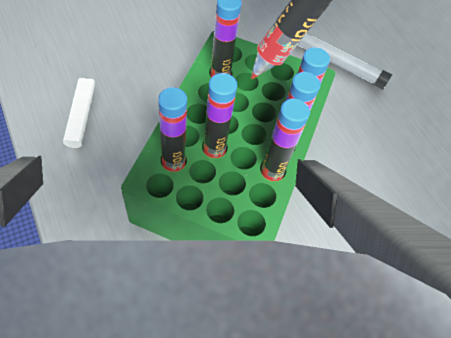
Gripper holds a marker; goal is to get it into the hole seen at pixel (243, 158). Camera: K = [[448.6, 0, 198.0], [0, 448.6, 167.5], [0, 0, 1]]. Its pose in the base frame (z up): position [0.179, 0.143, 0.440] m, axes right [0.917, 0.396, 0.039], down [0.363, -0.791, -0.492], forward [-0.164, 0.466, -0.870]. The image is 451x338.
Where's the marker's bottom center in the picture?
(252, 77)

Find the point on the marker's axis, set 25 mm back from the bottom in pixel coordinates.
(274, 48)

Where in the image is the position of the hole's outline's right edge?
(256, 160)

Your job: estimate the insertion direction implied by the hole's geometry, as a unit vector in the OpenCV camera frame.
[-0.04, 0.49, 0.87]

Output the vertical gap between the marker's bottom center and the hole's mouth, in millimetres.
83.8

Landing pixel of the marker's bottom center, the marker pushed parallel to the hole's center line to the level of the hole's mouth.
(236, 150)

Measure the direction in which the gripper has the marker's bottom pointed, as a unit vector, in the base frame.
[-0.32, -0.20, -0.93]

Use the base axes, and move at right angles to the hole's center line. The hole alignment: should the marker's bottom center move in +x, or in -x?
+x

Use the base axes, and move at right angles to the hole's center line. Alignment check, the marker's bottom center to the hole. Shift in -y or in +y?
-y

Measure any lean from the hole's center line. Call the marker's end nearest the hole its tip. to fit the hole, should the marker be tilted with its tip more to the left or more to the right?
right

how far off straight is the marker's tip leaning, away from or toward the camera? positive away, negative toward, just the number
-9°

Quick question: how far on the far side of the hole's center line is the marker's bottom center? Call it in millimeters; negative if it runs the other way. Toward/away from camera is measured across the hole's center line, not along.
5.3
